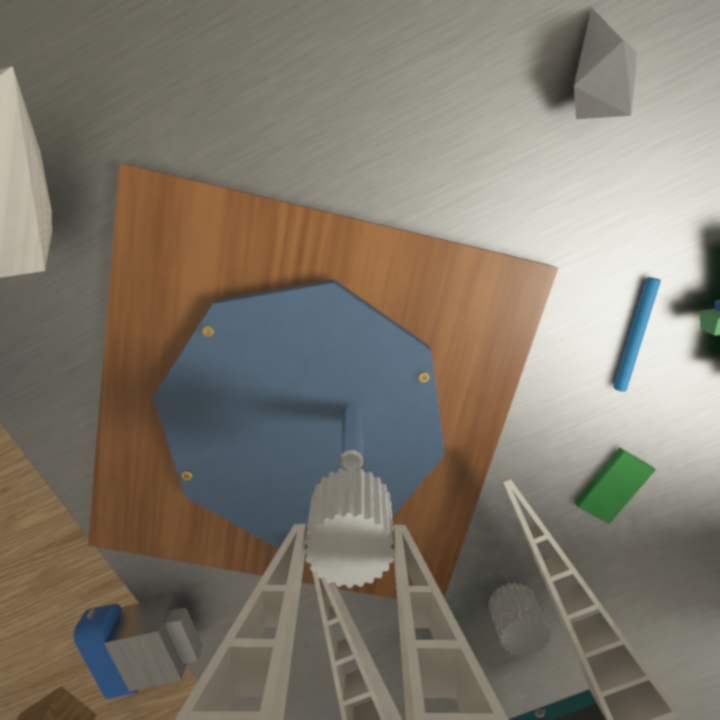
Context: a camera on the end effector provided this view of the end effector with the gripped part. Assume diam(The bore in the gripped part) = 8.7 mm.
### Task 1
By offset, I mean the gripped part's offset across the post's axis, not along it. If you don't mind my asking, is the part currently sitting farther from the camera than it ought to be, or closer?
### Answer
farther

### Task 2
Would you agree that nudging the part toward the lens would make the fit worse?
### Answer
No
